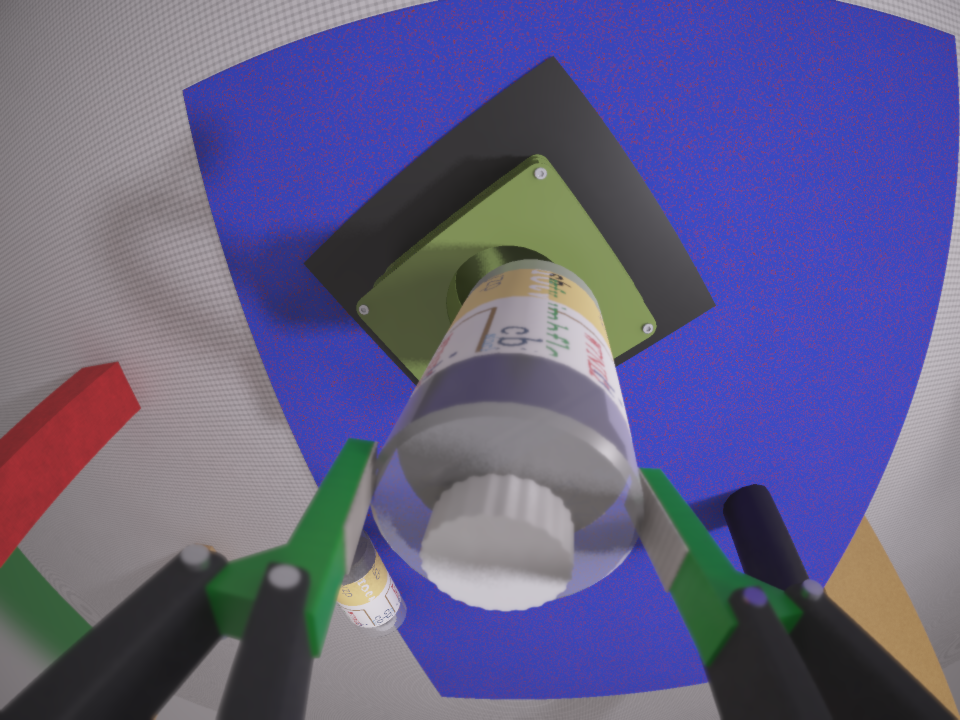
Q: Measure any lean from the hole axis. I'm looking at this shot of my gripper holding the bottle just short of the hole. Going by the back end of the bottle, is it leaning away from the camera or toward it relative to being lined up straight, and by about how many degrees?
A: Toward the camera, 4°
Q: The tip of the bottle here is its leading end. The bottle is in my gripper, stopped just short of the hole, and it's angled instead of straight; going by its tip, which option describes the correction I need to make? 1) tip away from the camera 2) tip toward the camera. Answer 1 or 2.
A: 2
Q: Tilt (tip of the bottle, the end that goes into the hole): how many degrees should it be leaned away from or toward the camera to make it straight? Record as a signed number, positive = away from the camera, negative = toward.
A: -4°
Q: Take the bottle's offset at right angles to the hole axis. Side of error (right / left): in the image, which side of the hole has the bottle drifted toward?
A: Right
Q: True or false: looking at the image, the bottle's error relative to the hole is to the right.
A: True
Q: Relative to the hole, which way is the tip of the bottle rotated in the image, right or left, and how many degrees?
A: Right, 3 degrees
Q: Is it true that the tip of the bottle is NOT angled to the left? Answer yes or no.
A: yes
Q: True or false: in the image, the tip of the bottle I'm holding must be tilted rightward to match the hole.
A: False
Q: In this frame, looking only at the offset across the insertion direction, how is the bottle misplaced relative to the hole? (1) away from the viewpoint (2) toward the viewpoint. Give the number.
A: 2
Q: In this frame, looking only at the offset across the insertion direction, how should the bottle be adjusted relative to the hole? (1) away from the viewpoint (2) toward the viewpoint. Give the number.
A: 1
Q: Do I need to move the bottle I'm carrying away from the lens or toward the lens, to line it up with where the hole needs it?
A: I need to move it away from the lens.
